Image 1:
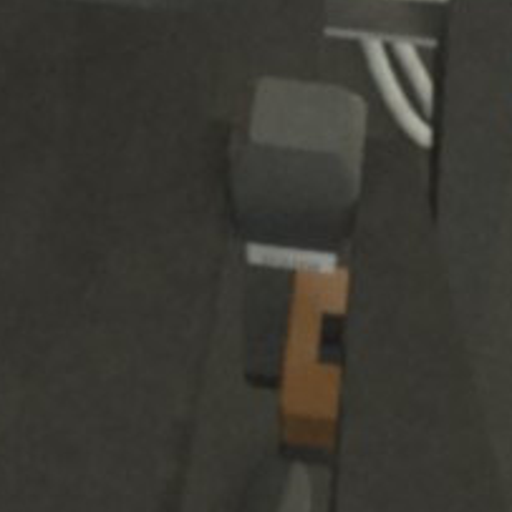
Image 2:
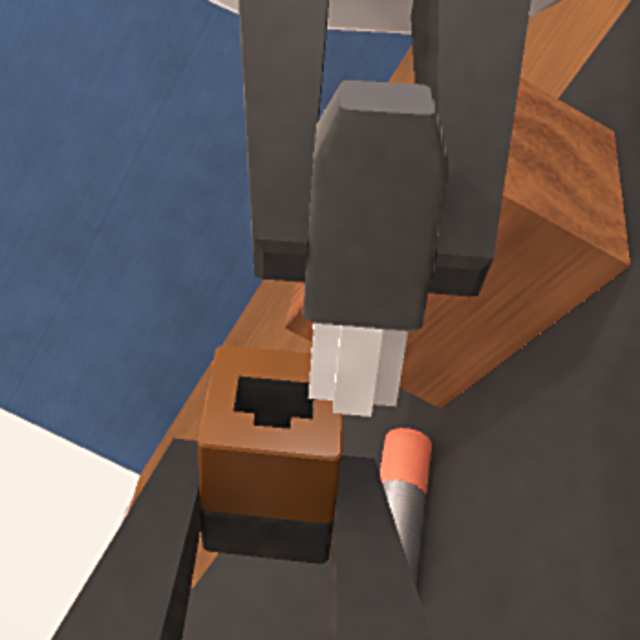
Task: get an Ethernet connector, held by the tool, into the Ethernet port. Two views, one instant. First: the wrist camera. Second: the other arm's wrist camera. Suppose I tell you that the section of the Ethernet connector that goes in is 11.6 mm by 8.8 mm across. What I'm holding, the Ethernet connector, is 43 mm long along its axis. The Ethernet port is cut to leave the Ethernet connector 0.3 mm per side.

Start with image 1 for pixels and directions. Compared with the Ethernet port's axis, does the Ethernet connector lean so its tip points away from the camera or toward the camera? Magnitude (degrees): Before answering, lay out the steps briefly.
Tip at [293, 244]
30 mm back along its center line: [296, 161]
If it were straight, that would be at [298, 145]
The difference has a component of 15.0 px toward the camera
At about 7.92 px/mm, that's 15.0 / 7.92 = 1.9 mm
Its back end leans asin(1.9 / 30) = 4° that way, so its tip points away from the camera
Final answer: away, 4°

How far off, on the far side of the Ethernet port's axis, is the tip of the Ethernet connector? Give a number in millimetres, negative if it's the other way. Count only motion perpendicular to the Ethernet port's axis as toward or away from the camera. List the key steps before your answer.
Image 1: tip at [293, 244], Ethernet port at [361, 342]
Image 2: tip at [352, 385], Ethernet port at [275, 397]
Let g be the gap along the axis, d the offset away from image 1's camera, and s the offset to the right in image 1
s ≈ -11.0 mm
In image 1 it looks 10.0 mm out along the axis: 0.3 g + 0.95 d + 0.1 s = 10.0
In image 2 it looks 2.1 mm out along the axis: 0.65 g - 0.76 d + 0.05 s = 2.1
Solving: g = 13.0 mm, d = 7.6 mm
Final answer: 7.6

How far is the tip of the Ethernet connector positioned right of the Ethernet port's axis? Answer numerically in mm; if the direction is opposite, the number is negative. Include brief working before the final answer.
Tip at [293, 244], Ethernet port at [361, 342]
Gap along the axis ≈ 12.8 mm
Pushed straight in, it lands at [292, 278]
Its miss has a component of 76.5 px left
Scale that way ≈ 6.96 px/mm
Offset = 76.5 / 6.96 = 11.0 mm
Final answer: -11.0

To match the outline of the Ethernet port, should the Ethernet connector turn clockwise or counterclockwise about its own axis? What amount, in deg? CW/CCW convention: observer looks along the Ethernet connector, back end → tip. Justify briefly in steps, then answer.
Across its tip, its midline runs from [252, 238] to [335, 249]
Matched to the Ethernet port, that would run from [252, 238] to [335, 249]
So it's rolled about 0°
Final answer: 0°
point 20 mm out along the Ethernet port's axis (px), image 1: [371, 292]
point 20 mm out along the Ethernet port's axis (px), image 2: [279, 301]
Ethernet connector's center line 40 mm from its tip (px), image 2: [382, 123]
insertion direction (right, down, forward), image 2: [-0.02, 0.81, 0.58]
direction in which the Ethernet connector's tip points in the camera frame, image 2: [-0.02, 0.85, 0.53]
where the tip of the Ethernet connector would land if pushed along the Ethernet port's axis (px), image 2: [344, 445]
